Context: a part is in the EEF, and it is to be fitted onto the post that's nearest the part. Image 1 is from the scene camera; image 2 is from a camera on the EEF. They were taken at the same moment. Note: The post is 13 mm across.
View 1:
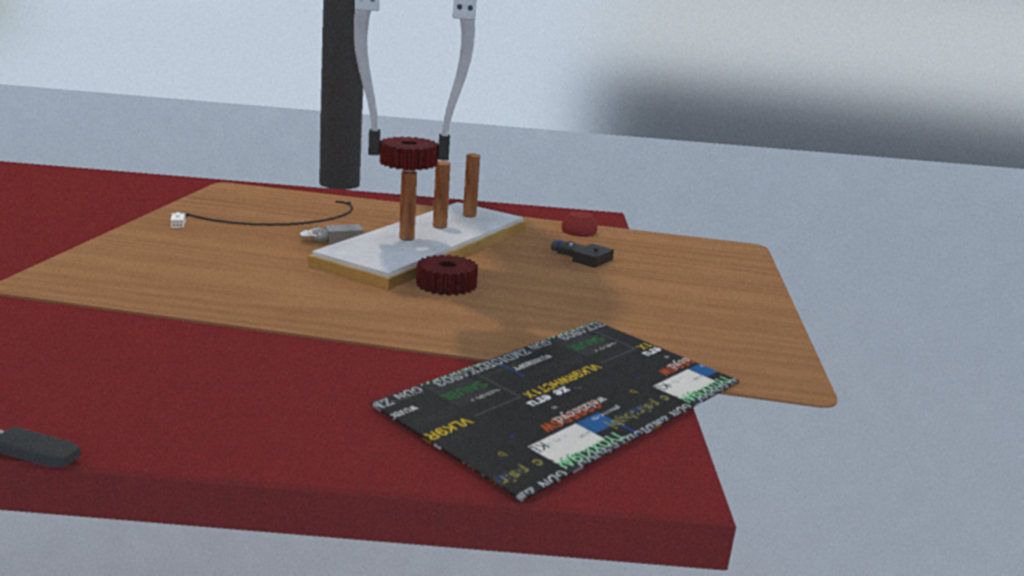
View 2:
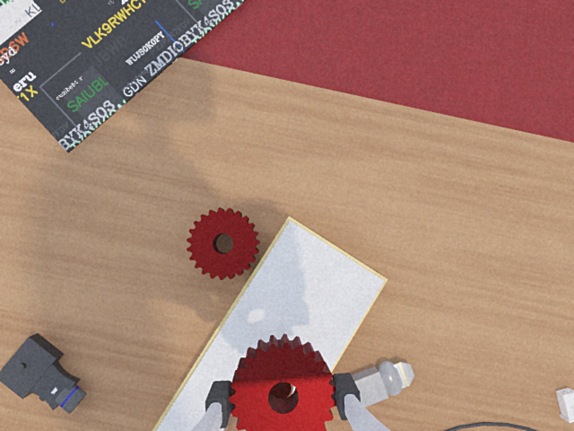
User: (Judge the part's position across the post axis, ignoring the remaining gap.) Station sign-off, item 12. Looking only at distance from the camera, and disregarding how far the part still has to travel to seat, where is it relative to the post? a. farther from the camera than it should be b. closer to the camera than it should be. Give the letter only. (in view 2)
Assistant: b
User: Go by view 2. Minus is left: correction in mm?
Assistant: -0.8 mm
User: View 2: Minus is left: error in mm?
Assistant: 0.8 mm
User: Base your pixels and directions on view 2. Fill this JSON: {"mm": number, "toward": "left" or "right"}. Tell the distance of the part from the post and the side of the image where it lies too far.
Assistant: {"mm": 0.8, "toward": "right"}
